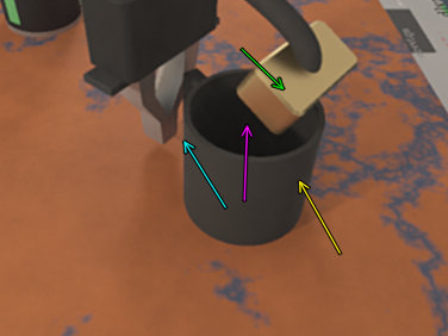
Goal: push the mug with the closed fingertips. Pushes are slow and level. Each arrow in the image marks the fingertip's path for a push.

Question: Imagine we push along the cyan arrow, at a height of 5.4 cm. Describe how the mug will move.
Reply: It slides, and turns clockwise by about 45° (seen from above).
